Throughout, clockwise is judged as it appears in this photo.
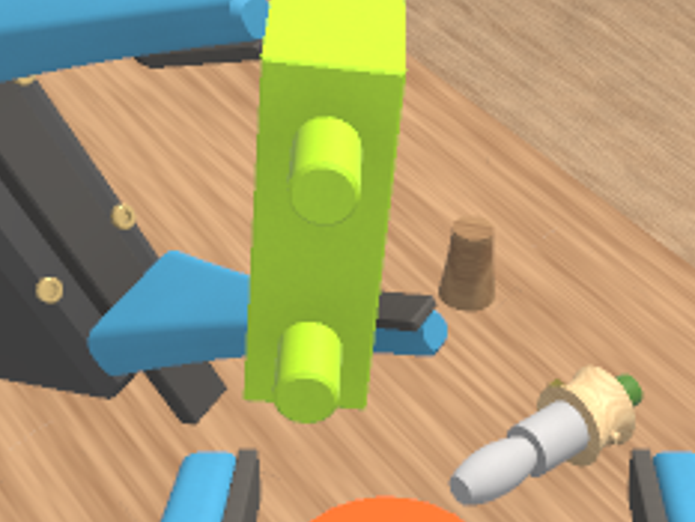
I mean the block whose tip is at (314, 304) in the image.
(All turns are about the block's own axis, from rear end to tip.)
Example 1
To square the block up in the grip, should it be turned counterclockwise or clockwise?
counterclockwise
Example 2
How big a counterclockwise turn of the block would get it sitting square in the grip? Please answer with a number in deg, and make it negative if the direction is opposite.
32
